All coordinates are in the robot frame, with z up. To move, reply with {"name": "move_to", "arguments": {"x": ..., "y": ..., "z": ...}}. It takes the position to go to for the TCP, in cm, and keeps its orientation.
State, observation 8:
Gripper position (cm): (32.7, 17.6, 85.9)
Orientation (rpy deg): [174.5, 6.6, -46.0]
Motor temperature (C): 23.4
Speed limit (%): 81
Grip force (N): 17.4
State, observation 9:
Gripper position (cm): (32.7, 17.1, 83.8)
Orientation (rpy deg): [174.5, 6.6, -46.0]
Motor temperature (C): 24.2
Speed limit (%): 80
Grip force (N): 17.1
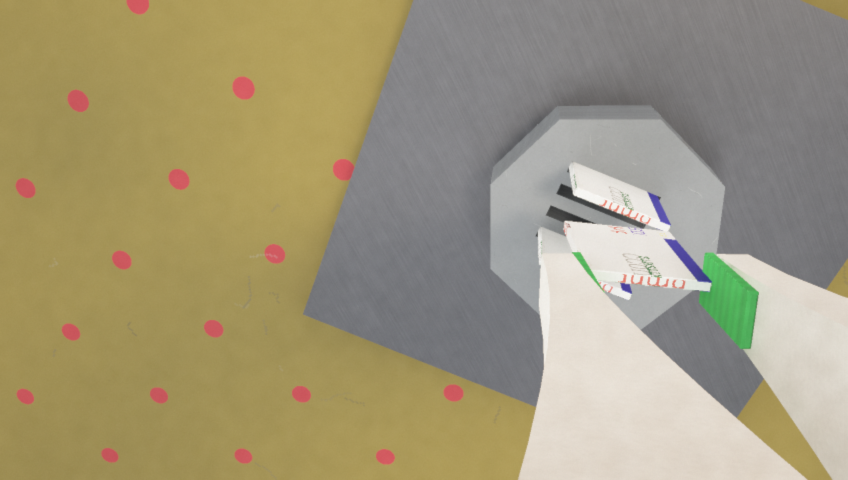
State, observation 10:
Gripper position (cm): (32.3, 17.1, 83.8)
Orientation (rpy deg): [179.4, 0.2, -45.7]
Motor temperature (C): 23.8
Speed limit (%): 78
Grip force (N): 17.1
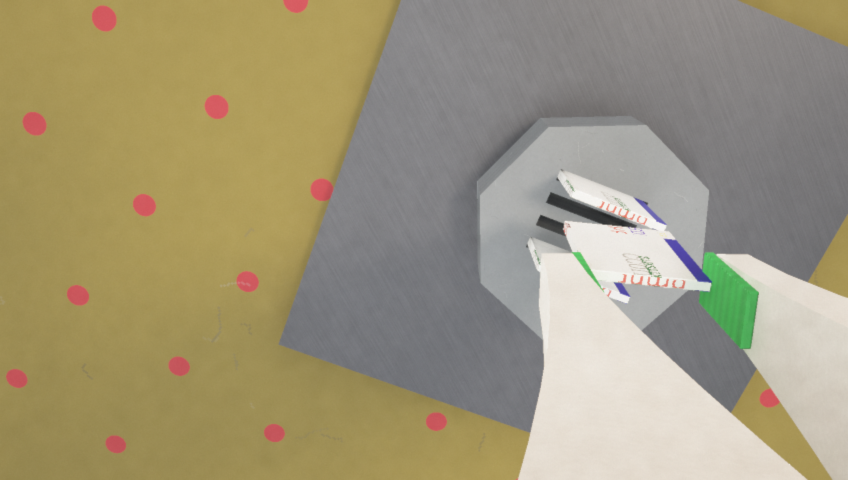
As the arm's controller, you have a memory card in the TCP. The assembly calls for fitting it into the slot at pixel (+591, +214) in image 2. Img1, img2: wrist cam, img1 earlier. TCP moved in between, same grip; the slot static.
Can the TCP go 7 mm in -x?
{"name": "move_to", "arguments": {"x": 31.6, "y": 17.1, "z": 83.8}}
